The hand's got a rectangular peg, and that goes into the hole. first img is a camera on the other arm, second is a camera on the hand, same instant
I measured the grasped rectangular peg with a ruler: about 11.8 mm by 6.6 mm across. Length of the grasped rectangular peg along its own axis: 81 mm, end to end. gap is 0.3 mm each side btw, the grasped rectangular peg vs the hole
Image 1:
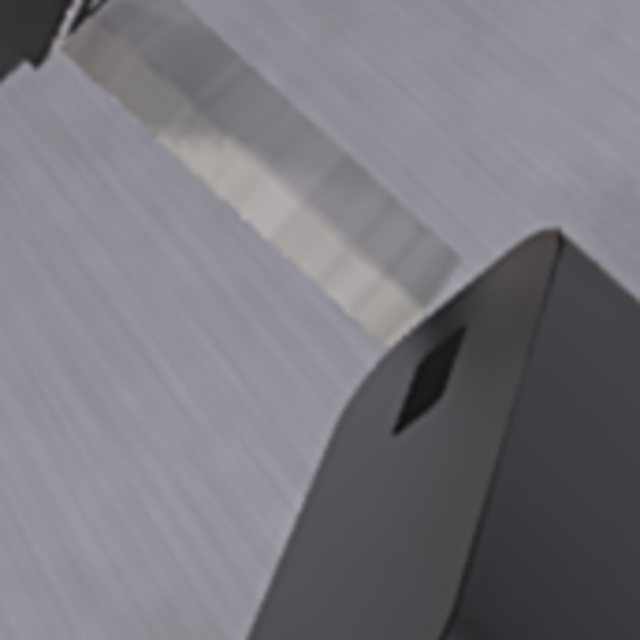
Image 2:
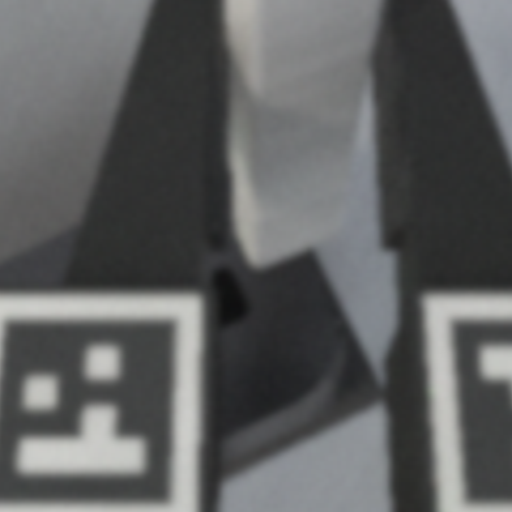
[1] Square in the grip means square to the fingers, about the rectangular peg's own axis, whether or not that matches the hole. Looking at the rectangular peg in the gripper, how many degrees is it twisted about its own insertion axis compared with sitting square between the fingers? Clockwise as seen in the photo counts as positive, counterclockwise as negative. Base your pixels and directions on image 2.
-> -23°
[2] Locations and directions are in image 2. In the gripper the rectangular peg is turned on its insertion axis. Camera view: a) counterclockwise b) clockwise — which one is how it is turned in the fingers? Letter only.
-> a
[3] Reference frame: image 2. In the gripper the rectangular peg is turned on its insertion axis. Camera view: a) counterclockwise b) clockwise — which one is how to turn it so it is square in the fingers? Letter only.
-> b
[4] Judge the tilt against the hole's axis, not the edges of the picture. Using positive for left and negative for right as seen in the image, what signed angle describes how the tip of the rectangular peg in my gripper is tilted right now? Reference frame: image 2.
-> 6°
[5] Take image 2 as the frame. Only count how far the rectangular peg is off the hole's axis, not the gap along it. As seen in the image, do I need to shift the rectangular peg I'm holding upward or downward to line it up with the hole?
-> downward
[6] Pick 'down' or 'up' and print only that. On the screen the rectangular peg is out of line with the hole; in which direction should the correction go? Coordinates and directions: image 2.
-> down
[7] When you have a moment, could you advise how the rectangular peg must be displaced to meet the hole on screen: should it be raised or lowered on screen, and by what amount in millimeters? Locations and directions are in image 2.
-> Lowered, 9.5 mm
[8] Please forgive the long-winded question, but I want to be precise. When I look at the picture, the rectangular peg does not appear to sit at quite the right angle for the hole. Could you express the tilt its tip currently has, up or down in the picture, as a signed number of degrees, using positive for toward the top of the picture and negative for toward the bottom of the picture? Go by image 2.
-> -8°
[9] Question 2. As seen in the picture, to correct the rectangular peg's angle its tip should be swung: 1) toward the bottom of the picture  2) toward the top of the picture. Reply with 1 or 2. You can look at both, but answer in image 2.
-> 2
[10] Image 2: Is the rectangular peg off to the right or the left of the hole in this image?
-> The right
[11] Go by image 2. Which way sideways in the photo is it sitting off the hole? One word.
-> right
